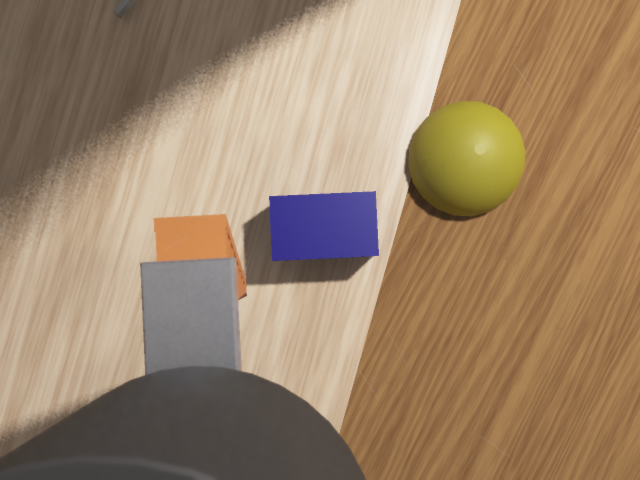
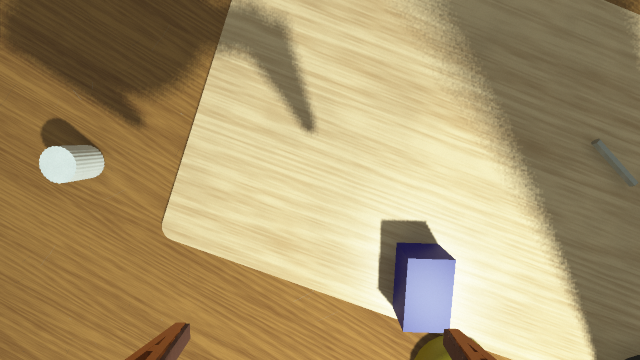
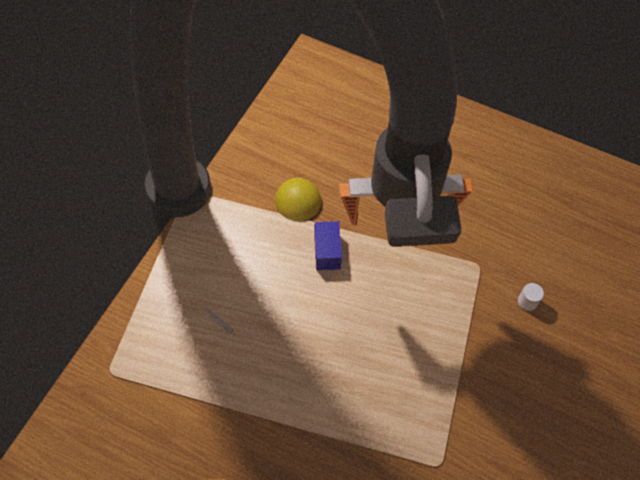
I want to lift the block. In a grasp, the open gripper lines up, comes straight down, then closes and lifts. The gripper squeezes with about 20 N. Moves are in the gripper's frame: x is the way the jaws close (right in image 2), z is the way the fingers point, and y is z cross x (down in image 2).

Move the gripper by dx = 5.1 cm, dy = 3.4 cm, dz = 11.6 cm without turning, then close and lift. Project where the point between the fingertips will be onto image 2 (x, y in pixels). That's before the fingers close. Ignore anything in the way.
(384, 283)

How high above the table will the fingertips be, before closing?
1.0 cm

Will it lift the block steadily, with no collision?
Yes.

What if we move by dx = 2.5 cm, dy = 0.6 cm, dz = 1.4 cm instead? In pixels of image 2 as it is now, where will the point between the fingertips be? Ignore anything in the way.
(375, 327)

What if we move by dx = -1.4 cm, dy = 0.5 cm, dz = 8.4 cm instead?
(296, 261)
